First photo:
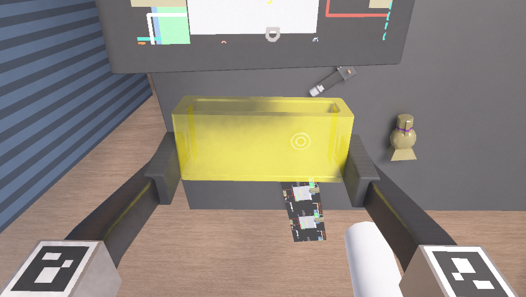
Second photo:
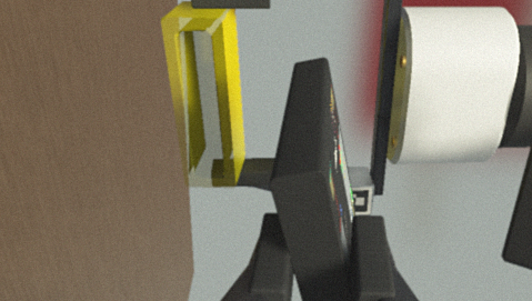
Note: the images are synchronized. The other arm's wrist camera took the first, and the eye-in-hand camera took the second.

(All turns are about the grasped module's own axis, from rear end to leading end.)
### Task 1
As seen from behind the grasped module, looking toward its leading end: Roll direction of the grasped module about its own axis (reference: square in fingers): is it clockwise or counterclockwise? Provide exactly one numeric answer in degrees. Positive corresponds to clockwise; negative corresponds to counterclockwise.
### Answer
-12
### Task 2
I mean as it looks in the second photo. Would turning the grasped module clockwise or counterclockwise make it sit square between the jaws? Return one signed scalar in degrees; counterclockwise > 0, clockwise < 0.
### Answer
-12
